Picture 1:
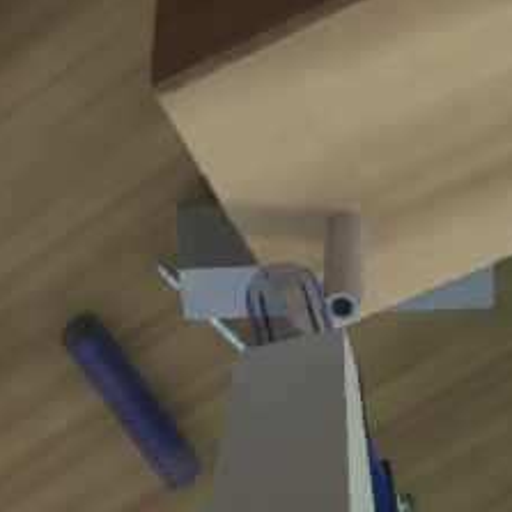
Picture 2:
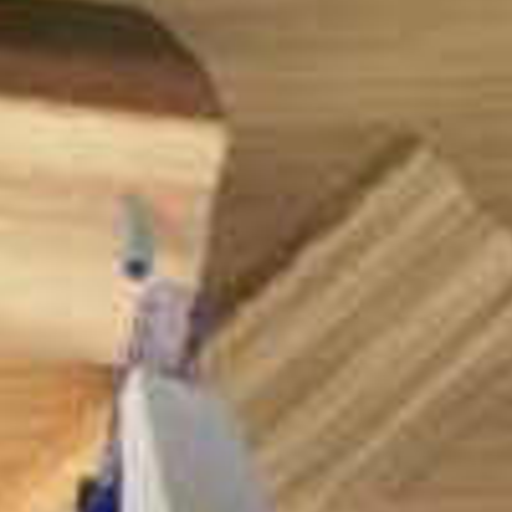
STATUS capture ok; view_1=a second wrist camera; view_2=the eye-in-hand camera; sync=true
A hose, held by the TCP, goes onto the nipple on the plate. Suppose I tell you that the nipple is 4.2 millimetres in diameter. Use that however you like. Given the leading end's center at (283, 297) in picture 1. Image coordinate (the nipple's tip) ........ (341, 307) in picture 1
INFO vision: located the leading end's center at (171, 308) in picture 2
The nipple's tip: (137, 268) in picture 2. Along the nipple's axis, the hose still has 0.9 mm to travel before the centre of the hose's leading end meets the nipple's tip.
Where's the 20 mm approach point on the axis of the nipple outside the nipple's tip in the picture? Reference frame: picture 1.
(334, 439)
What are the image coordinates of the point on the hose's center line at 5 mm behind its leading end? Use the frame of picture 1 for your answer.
(289, 319)
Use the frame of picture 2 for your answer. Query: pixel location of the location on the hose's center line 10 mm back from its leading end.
(161, 360)
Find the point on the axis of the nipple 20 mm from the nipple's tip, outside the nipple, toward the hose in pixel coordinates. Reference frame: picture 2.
(161, 376)
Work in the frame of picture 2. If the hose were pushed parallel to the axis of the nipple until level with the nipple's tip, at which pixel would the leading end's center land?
(170, 304)
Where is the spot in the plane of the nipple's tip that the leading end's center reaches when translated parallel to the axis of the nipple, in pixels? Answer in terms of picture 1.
(284, 291)
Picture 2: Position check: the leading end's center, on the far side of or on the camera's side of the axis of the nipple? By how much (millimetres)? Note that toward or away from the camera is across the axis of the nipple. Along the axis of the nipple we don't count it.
Far side, 5 mm
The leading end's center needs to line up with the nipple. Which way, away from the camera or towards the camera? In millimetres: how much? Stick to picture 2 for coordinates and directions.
Towards, 5 mm
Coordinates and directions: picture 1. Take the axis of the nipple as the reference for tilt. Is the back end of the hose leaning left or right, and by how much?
Right, 9.8°
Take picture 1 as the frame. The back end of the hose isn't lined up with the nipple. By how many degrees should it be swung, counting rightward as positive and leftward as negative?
-9.8°
